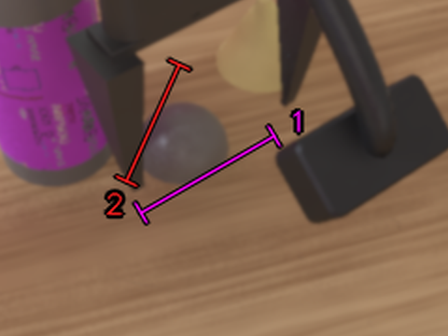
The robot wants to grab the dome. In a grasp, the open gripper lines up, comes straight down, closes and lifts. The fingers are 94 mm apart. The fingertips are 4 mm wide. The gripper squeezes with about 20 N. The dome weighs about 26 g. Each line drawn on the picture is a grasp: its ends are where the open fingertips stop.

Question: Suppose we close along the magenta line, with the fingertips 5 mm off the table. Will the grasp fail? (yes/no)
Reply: yes
